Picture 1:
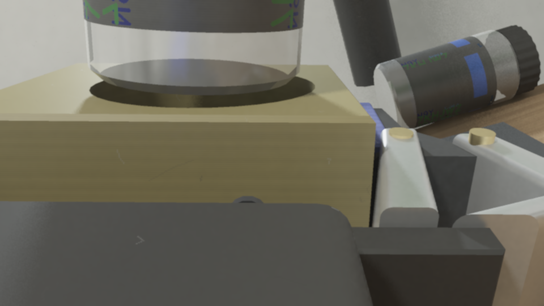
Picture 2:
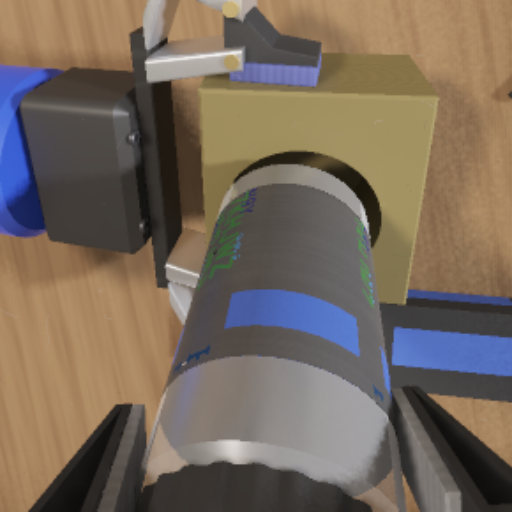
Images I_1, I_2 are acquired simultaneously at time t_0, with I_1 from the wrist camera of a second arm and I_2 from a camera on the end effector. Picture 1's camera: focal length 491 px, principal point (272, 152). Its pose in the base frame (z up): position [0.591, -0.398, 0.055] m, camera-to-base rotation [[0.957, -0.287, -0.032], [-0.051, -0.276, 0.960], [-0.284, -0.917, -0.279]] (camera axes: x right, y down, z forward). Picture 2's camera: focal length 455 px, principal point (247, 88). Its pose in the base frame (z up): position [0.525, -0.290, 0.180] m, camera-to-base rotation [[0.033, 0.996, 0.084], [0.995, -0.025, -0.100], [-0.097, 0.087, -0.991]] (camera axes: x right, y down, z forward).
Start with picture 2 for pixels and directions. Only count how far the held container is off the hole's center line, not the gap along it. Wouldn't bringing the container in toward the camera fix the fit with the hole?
No
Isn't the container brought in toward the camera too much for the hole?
Yes
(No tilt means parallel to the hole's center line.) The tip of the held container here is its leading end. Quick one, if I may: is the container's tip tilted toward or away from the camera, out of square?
Toward
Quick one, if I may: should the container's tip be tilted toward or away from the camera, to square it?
Away
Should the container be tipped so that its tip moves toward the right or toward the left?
Its tip should move toward the left.
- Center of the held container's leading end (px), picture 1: (197, 73)
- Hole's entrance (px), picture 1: (205, 84)
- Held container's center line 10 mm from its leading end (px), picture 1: (197, 26)
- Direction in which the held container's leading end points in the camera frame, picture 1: [-0.05, 0.94, 0.34]
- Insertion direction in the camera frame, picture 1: [-0.01, 0.95, 0.30]
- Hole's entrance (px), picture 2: (300, 220)
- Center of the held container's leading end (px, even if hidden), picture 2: (292, 221)
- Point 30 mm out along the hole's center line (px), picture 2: (299, 297)
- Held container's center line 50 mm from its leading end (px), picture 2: (278, 387)
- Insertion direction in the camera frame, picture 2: [0.11, -0.37, 0.92]
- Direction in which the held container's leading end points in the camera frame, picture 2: [0.15, -0.41, 0.90]
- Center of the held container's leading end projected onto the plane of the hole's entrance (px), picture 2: (292, 216)
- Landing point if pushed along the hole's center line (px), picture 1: (198, 86)
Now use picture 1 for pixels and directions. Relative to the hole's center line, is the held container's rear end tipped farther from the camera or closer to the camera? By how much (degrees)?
Closer, 2.3 deg
